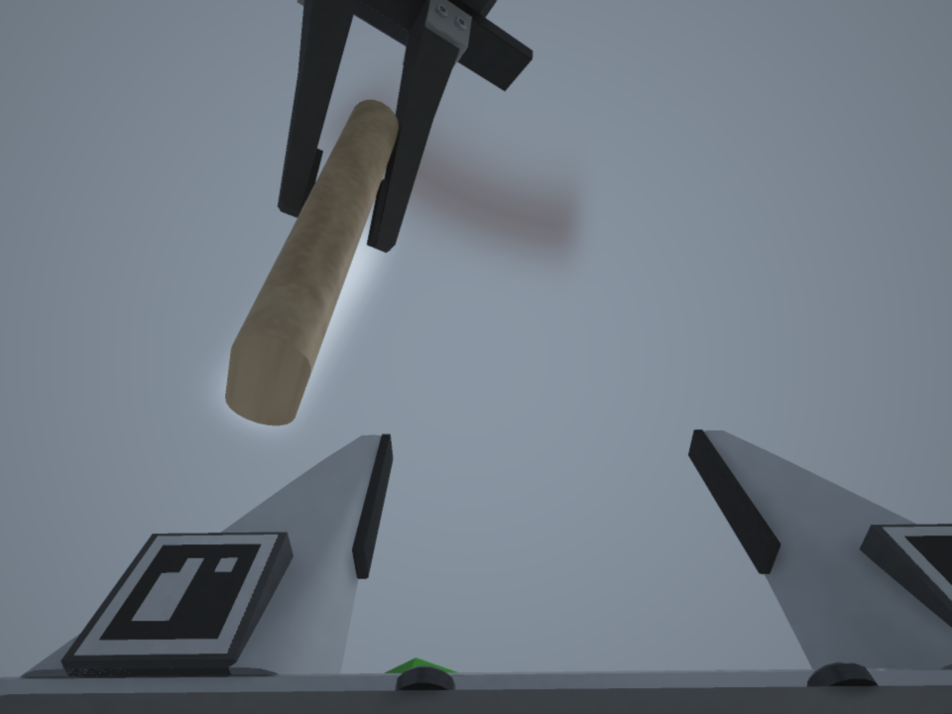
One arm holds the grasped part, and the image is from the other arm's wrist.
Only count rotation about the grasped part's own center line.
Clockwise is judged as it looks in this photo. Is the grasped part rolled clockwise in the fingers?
no
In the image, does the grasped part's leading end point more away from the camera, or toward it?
toward
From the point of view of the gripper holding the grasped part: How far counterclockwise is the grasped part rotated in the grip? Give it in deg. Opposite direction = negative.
-8
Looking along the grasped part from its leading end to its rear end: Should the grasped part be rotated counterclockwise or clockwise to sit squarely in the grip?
clockwise
